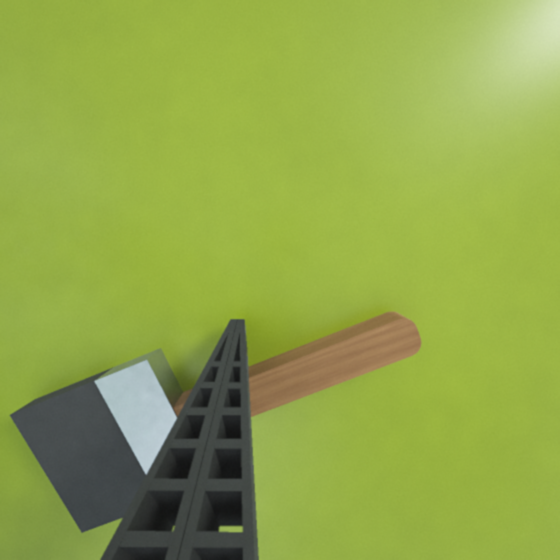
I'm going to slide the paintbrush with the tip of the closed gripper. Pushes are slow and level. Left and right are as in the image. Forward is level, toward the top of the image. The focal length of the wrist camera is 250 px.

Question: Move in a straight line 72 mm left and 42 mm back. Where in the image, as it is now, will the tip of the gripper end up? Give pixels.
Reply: (95, 415)

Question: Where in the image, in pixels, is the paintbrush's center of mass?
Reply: (178, 418)

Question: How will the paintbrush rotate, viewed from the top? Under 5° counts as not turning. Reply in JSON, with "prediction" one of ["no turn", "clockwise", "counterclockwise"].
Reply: {"prediction": "counterclockwise"}
